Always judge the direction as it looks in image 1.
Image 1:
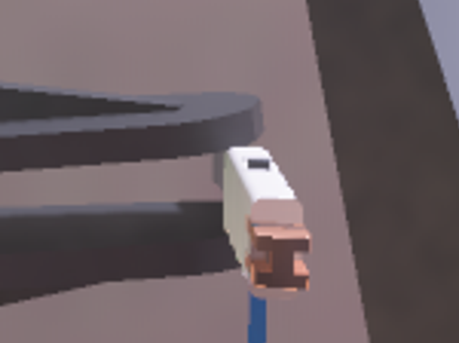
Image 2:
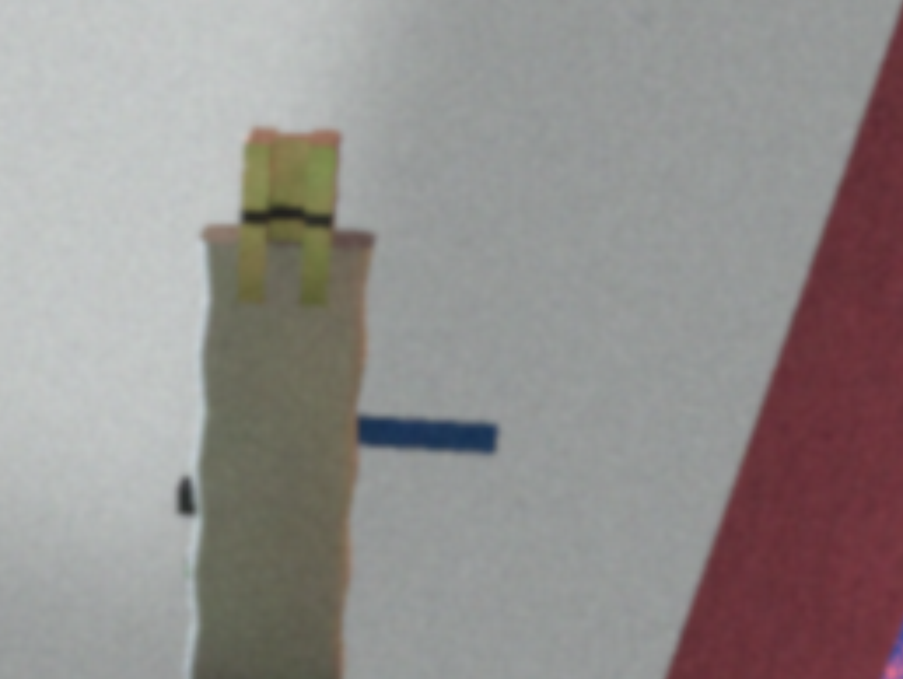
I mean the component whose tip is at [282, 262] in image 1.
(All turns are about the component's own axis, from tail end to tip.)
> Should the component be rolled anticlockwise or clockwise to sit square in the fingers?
anticlockwise
